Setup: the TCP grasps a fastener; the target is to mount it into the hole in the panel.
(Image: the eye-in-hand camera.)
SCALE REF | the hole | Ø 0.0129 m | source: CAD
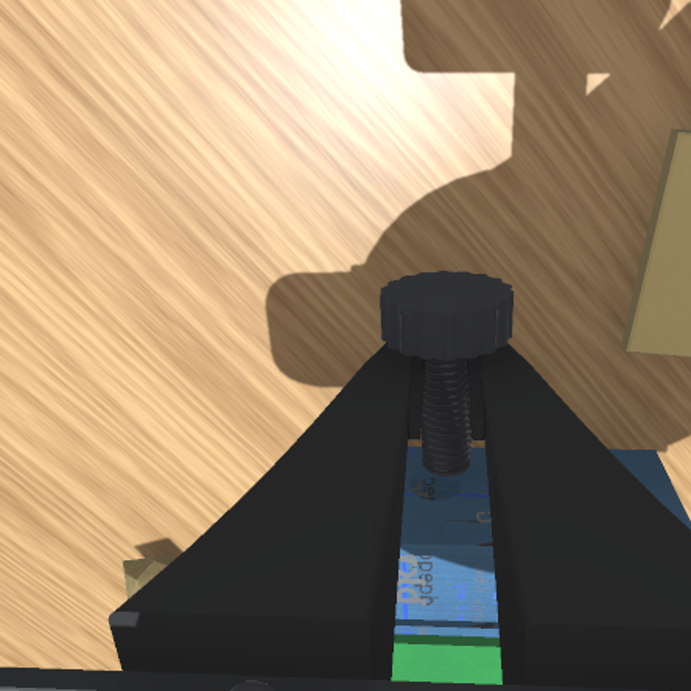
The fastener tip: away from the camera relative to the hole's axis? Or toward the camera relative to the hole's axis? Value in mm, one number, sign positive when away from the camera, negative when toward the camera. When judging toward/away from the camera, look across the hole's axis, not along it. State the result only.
2.2

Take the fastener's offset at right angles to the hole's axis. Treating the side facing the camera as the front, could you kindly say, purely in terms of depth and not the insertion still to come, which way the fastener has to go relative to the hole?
Toward the front

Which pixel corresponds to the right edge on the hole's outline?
(462, 484)

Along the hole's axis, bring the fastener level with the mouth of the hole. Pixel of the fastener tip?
(446, 479)

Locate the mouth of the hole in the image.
(435, 484)

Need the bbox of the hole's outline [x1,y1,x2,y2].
[409, 469, 462, 500]

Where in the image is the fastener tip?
(446, 463)

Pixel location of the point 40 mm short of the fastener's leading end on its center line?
(446, 308)

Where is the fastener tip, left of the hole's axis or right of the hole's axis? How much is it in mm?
right, 2.6 mm

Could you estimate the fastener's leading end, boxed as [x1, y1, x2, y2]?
[422, 451, 470, 477]

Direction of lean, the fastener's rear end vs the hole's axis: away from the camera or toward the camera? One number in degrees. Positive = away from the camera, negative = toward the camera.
1

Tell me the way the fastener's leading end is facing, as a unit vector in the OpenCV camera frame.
[0.04, 0.90, 0.43]

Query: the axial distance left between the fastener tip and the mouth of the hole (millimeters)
4.5 mm

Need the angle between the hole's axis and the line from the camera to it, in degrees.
54°
